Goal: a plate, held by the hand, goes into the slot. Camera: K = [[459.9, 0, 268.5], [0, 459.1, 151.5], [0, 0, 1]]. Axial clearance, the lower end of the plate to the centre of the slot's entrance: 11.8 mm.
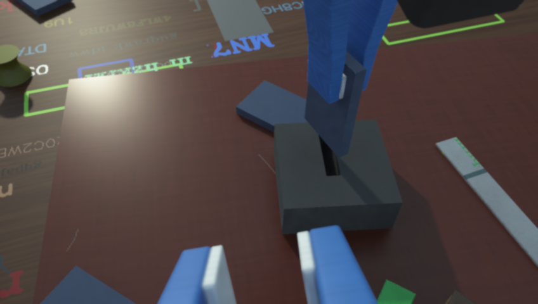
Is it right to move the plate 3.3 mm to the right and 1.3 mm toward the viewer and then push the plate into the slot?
Not yet. Turn the plate 25 deg clockwise, as seen from its top. Then make that move, and guide it straight in.
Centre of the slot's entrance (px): (328, 151)
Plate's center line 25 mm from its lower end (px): (330, 105)
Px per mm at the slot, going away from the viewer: 1.2
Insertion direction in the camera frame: [-0.01, 0.65, 0.76]
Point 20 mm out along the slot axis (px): (332, 128)
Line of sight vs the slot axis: 42 deg
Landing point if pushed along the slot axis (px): (323, 148)
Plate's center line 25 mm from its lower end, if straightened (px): (330, 105)
